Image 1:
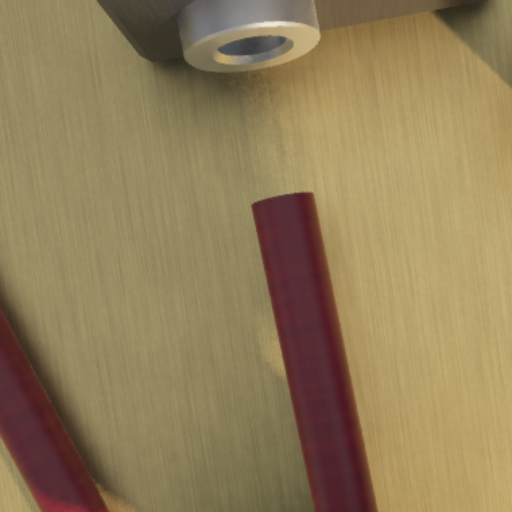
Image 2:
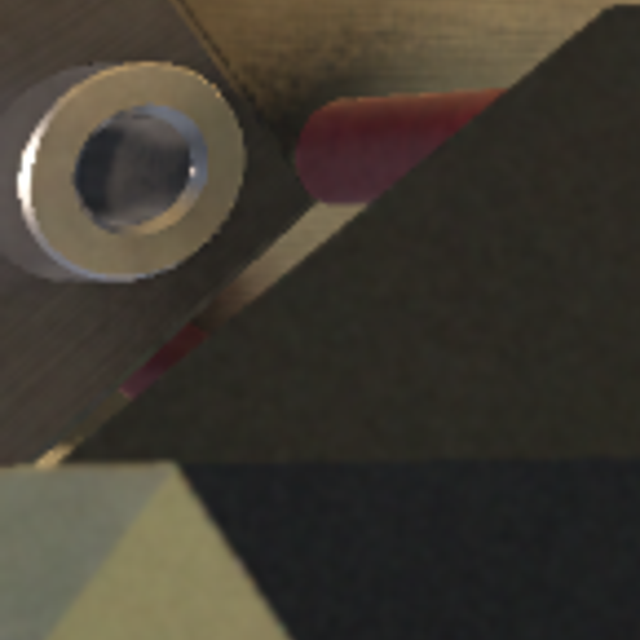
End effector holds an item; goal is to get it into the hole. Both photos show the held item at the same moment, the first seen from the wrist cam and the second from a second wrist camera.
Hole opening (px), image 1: [253, 50]
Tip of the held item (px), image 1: [282, 199]
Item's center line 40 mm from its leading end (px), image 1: [337, 467]
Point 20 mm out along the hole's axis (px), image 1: [279, 189]
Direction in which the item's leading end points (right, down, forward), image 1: [-0.20, -0.98, -0.07]
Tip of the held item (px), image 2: [345, 152]
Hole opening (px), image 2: [143, 169]
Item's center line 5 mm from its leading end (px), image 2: [391, 149]
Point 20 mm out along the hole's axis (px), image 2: [322, 164]
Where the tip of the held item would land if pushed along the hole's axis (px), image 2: [156, 158]
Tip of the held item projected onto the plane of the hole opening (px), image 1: [255, 53]

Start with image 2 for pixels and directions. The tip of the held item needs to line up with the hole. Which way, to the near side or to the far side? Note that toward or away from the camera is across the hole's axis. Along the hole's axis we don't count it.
Near side

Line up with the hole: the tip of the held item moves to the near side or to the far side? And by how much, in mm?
Near side, 1.0 mm

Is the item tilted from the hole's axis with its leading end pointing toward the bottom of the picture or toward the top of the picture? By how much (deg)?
Down, 1°

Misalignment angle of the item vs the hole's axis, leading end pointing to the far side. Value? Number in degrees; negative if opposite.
0
